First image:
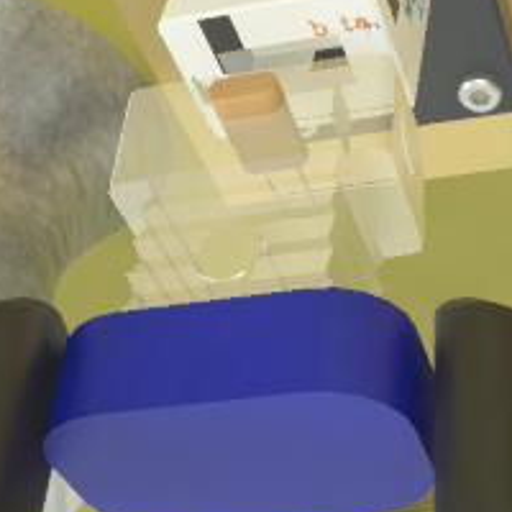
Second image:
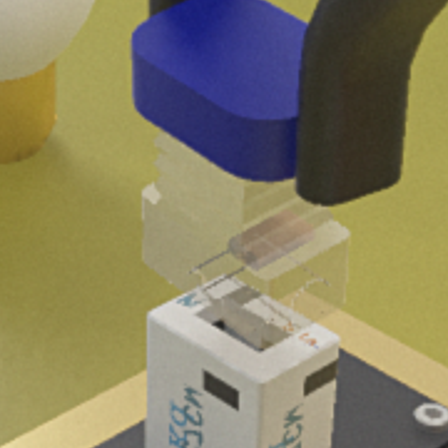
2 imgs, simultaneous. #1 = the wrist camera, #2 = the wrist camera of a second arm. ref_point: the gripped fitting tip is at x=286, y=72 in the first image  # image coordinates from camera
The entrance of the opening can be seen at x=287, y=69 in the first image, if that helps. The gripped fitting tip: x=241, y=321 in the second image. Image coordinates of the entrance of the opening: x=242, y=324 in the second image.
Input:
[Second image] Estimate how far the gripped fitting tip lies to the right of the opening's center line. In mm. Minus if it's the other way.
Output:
0
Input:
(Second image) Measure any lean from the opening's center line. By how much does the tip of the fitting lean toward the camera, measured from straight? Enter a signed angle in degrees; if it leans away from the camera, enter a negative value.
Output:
-7°
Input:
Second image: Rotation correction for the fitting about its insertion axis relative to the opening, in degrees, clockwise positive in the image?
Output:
-4
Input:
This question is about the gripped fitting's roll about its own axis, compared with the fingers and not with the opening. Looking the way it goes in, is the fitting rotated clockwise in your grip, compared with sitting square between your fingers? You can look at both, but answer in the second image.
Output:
No
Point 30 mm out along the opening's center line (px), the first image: x=229, y=284
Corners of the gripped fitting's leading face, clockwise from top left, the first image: x=257, y=67, x=307, y=59, x=315, y=77, x=265, y=85
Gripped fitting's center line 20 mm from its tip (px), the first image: x=270, y=220
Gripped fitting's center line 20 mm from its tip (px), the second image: x=243, y=212
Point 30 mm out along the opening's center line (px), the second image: x=251, y=142
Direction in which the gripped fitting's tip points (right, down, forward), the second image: [0.09, 0.76, 0.65]
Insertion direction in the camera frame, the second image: [0.05, 0.83, 0.56]
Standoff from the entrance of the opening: 0 mm
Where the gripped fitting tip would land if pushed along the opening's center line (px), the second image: x=241, y=324
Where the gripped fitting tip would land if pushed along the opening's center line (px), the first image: x=287, y=69
